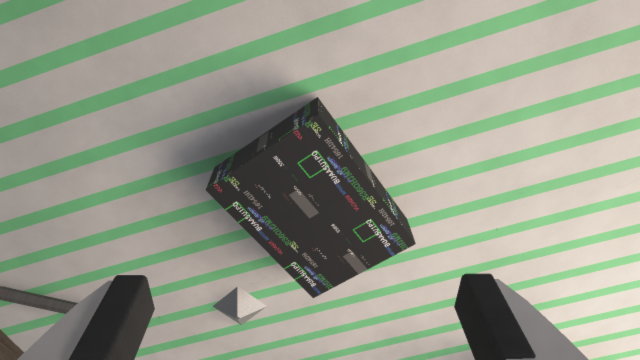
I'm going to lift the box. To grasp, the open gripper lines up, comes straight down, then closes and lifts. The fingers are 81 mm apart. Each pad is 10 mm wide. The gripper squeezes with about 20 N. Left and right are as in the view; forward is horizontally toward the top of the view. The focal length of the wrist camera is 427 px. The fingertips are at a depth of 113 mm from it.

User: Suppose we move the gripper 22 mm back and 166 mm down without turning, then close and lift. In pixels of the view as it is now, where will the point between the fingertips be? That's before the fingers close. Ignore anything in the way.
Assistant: [306, 124]

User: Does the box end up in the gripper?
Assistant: No.

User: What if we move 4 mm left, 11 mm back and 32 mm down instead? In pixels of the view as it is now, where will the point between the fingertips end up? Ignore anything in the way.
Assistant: [294, 246]

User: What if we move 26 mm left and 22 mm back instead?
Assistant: [218, 349]
